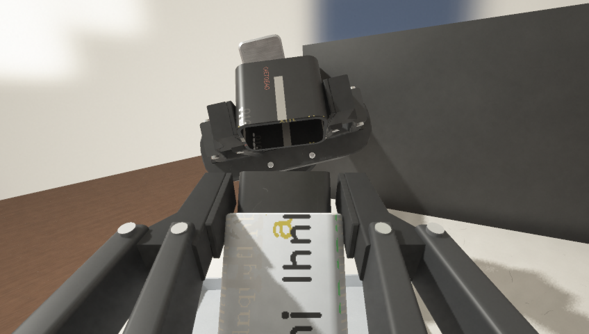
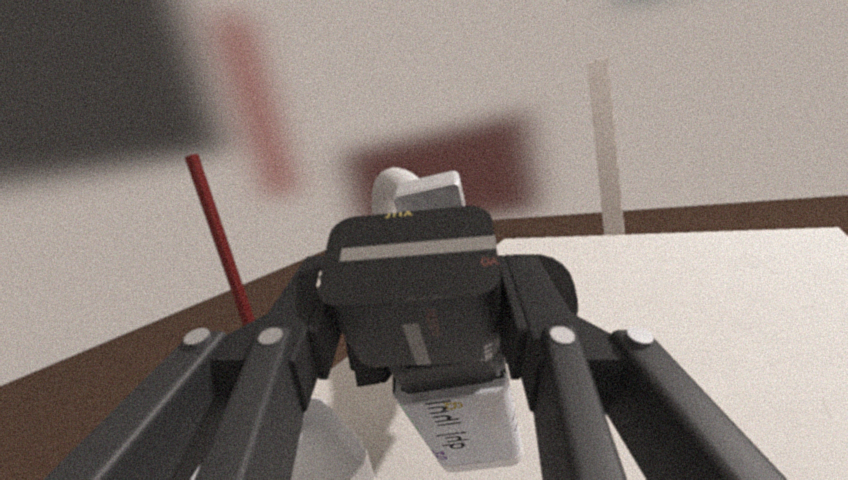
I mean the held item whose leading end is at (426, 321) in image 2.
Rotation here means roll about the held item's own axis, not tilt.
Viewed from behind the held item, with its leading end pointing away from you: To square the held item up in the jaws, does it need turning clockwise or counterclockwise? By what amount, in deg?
0°
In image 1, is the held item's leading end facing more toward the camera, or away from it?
toward
